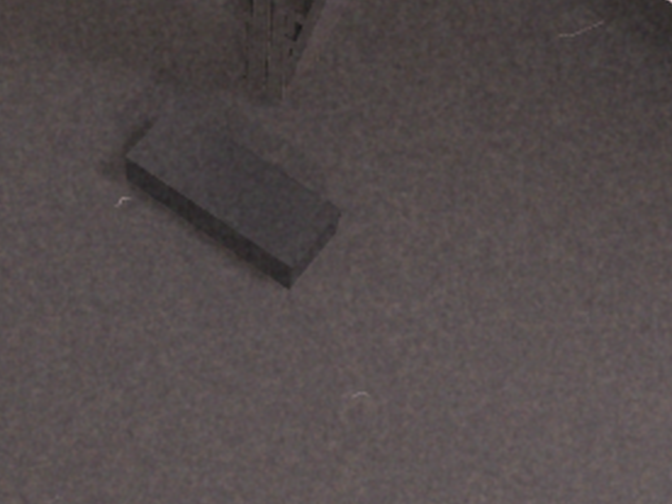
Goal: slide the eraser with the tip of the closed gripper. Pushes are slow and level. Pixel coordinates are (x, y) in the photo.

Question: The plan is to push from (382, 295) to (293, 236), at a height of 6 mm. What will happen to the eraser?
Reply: It slides along with almost no turn.
